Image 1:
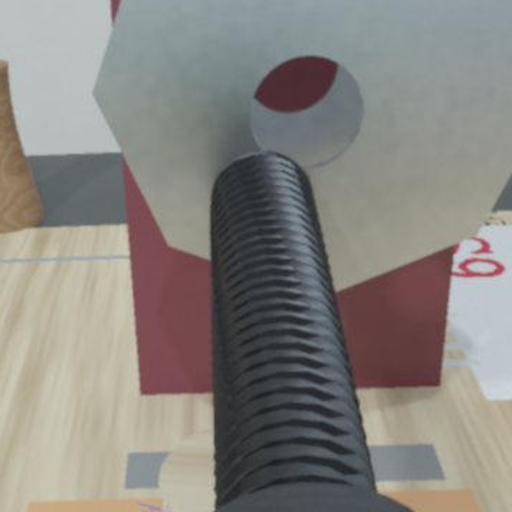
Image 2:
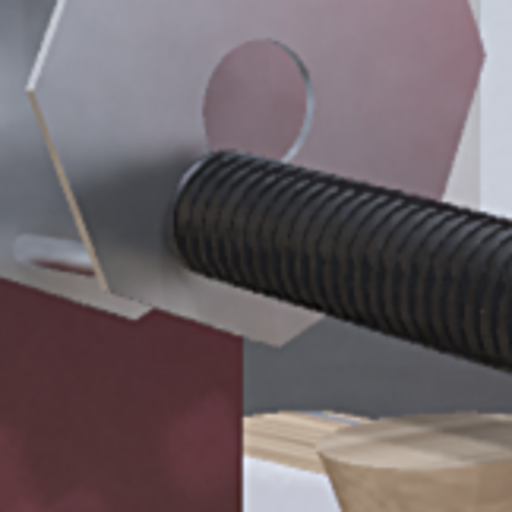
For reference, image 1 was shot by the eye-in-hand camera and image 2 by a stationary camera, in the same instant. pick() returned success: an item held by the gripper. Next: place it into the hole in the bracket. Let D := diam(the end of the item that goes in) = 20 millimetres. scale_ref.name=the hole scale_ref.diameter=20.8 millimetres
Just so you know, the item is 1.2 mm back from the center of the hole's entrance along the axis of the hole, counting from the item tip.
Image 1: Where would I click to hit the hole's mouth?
[306, 113]
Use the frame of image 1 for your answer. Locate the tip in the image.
[260, 197]
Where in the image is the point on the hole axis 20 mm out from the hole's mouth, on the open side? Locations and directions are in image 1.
[318, 146]
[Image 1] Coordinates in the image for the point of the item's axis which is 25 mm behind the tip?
[268, 259]
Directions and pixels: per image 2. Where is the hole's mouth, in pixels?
[259, 106]
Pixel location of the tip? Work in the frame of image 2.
[217, 212]
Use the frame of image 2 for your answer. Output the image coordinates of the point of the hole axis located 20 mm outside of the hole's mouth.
[341, 114]
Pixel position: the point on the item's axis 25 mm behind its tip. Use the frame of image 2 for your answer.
[320, 241]
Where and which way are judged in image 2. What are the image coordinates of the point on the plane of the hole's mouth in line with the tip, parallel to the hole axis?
[213, 211]
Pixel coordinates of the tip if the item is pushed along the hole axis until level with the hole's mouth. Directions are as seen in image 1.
[260, 195]
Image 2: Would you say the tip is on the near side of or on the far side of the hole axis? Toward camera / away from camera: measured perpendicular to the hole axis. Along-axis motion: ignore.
near side
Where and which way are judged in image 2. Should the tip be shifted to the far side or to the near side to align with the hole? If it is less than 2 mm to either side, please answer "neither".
far side
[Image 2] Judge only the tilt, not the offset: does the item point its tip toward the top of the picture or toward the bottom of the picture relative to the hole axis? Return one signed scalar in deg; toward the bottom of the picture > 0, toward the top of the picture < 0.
-5
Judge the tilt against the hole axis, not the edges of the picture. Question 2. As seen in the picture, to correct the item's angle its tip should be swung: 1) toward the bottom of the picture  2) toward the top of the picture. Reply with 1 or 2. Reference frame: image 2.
1
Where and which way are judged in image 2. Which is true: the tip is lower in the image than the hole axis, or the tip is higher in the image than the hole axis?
lower
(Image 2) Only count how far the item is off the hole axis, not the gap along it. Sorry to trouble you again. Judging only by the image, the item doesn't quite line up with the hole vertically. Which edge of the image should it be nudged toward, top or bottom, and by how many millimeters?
Top, 16.5 mm
